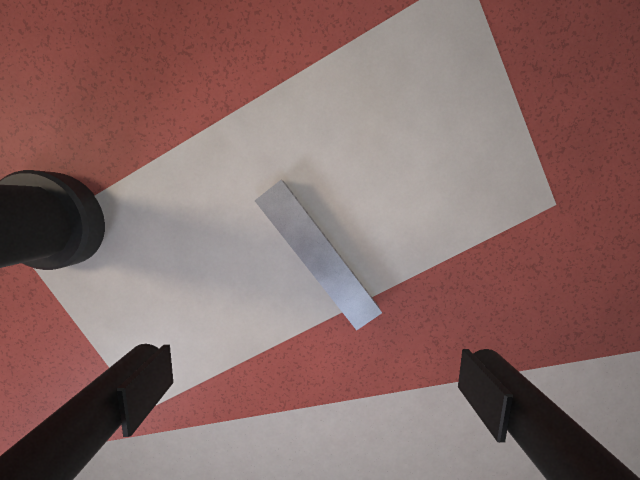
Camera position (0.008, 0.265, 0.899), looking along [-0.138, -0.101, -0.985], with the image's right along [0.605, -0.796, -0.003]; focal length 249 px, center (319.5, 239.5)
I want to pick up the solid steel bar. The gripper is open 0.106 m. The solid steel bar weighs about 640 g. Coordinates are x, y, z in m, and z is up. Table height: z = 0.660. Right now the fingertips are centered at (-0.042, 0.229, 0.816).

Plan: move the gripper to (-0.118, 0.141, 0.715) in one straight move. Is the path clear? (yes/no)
yes

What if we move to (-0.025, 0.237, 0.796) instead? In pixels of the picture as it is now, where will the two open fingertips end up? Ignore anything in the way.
(204, 296) and (446, 300)

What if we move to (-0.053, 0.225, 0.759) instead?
(224, 317) and (399, 320)

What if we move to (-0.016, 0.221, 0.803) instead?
(240, 307) and (497, 311)

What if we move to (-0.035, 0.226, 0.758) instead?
(241, 293) and (417, 296)

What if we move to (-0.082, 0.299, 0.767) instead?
(79, 289) and (268, 292)

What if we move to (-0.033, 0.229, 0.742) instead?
(245, 279) and (406, 282)

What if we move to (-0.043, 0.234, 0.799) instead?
(184, 333) and (426, 337)

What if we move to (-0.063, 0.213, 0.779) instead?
(218, 361) and (415, 364)
